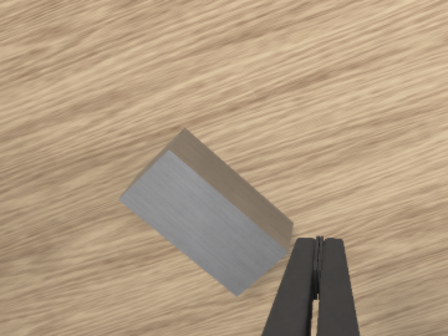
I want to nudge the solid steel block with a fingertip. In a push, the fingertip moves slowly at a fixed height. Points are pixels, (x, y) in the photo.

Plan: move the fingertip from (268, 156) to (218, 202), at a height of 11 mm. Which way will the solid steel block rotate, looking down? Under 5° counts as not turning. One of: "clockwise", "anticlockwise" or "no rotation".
no rotation
